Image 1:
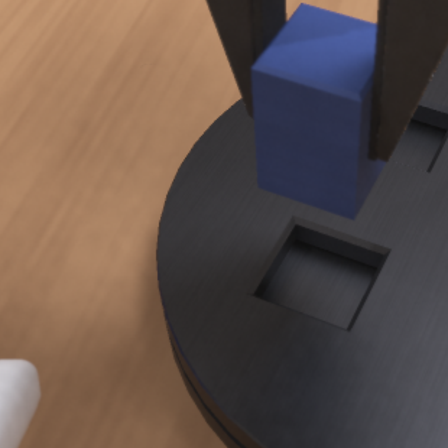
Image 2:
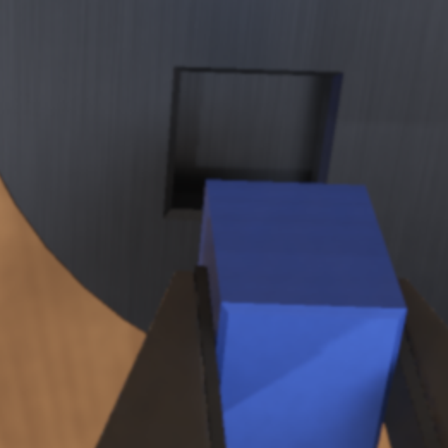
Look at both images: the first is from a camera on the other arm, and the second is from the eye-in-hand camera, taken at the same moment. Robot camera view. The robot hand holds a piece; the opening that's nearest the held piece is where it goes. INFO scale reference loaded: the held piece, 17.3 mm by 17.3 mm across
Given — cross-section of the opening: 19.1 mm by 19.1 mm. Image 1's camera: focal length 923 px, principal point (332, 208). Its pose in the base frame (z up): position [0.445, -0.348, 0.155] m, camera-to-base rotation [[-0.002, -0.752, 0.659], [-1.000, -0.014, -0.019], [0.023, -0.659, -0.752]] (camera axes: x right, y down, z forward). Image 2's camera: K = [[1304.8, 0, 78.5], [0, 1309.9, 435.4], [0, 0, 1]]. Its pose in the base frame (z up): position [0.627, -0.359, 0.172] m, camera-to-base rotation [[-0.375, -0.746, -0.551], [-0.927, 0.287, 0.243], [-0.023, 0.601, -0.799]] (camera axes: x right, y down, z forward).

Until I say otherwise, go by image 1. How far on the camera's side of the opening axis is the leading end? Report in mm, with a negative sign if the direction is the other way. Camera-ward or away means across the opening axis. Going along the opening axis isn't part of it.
-0.1

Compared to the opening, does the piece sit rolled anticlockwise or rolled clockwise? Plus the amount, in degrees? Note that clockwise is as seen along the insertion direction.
0 degrees

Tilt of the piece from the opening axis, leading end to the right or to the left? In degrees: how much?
0 degrees

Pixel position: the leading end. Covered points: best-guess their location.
(326, 172)

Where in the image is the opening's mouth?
(320, 270)

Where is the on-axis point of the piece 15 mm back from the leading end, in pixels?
(328, 106)

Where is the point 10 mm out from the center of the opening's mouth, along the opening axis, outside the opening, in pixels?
(320, 237)

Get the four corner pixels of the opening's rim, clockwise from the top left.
(295, 220), (384, 251), (346, 325), (252, 291)

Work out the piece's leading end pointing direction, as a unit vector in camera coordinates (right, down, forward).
[-0.02, 0.66, 0.75]

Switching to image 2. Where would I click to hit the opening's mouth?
(249, 148)

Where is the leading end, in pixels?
(275, 249)

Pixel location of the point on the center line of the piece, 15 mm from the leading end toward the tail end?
(289, 320)

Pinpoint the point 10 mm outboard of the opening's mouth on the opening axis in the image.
(256, 183)

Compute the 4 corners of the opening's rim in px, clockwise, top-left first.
(181, 74), (334, 79), (313, 217), (171, 212)

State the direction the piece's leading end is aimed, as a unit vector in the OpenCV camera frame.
[0.02, -0.60, 0.80]

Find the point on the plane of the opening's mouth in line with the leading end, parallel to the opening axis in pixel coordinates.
(255, 146)

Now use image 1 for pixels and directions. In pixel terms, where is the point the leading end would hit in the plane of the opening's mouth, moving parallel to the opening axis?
(323, 270)
